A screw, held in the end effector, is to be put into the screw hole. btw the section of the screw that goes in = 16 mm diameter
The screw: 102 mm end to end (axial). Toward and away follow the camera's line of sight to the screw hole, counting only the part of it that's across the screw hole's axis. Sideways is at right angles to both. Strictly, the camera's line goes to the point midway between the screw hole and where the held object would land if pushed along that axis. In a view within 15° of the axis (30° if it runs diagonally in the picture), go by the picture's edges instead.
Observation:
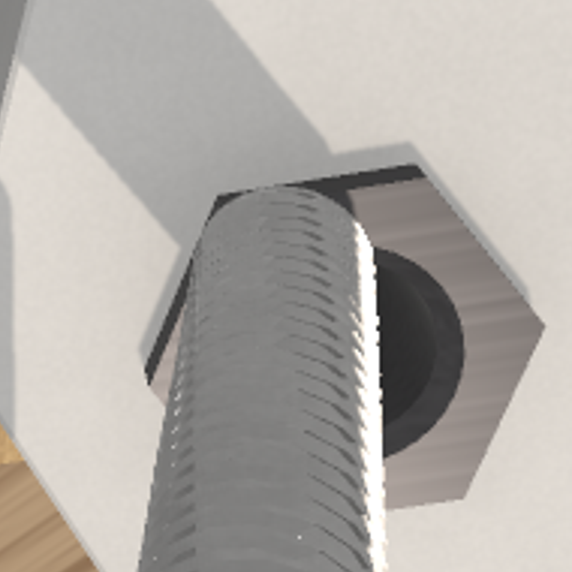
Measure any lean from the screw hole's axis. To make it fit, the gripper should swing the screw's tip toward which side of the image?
Left

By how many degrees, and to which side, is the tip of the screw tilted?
11° to the right

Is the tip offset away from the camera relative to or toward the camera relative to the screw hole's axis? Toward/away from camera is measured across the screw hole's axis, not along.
Toward

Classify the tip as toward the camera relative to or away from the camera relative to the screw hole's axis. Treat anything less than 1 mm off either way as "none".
Toward
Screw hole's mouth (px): x=346, y=357
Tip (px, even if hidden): x=283, y=266
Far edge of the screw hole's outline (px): x=385, y=435
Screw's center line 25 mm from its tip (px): x=274, y=392
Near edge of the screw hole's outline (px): x=305, y=276
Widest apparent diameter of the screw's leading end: 167 px
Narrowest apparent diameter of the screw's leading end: 150 px
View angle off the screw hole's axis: 23 degrees
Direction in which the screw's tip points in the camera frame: [0.19, -0.34, 0.92]
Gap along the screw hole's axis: 2.7 mm
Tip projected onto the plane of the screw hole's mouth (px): x=278, y=256
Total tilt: 11 degrees
